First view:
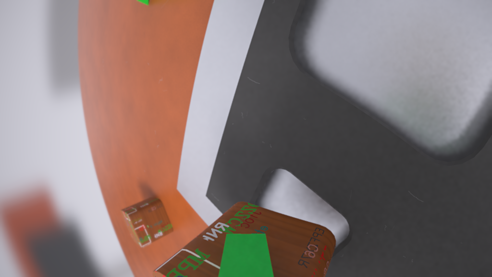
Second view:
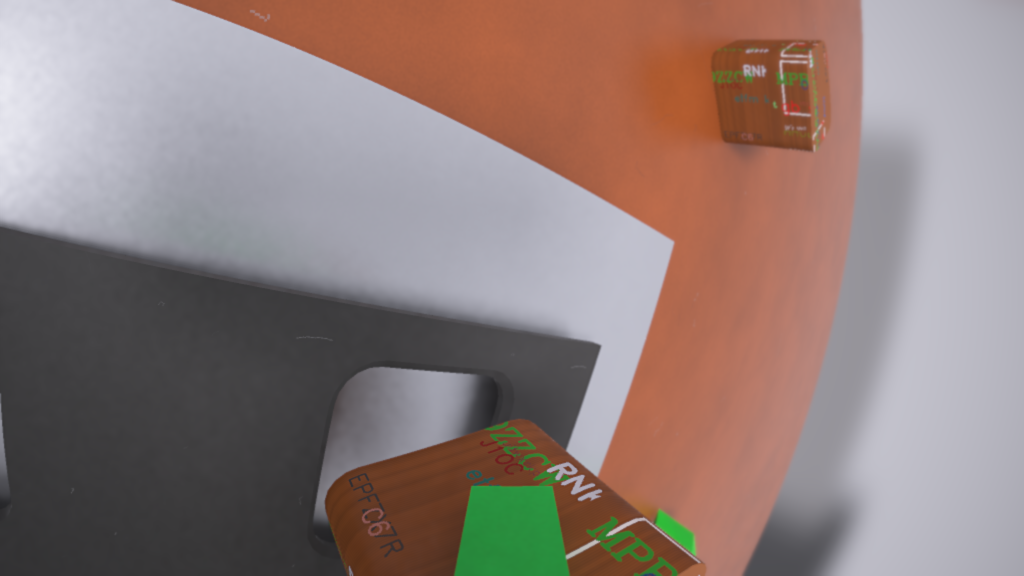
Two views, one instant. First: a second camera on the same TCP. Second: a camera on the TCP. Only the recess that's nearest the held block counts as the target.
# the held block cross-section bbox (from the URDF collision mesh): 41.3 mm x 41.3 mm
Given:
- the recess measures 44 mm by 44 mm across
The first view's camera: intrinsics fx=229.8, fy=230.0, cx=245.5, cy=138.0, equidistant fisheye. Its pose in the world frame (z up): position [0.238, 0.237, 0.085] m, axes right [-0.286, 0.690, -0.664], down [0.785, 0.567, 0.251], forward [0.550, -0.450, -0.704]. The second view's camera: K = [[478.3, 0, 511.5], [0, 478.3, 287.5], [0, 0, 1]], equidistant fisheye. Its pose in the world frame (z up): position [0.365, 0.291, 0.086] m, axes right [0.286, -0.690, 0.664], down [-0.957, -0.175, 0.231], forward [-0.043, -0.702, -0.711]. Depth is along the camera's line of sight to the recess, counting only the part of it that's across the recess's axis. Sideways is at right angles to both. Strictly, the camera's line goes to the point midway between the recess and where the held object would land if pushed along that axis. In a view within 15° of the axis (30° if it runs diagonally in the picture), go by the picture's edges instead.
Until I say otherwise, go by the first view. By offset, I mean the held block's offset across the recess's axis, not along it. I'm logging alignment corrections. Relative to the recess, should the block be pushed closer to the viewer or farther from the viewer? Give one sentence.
It should be pushed farther from the viewer.
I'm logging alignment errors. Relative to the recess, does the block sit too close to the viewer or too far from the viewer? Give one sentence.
It sits too close to the viewer.
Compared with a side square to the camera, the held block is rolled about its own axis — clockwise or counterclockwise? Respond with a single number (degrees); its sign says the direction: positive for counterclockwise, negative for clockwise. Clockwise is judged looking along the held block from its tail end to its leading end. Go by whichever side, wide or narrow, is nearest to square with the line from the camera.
18
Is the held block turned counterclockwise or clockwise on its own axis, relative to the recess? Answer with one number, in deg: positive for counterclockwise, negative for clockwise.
23
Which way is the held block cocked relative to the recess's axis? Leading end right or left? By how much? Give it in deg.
Left, 9°
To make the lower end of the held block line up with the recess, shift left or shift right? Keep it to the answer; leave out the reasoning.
Left
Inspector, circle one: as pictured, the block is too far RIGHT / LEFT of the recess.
Right
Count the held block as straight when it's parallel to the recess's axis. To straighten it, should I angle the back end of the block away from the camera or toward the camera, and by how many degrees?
Away from the camera, 5 degrees
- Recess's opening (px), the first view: [291, 226]
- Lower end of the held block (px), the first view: [277, 253]
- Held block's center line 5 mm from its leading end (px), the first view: [271, 262]
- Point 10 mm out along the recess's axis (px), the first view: [278, 237]
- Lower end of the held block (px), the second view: [446, 528]
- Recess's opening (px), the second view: [417, 467]
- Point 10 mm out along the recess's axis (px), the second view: [443, 491]
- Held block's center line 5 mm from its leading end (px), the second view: [458, 545]
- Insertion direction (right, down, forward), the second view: [-0.66, -0.23, 0.71]
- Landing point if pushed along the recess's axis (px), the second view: [397, 478]
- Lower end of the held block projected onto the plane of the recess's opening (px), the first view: [301, 229]
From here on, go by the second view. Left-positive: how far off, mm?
5.1 mm
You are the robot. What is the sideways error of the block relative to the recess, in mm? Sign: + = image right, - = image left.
-5.1 mm
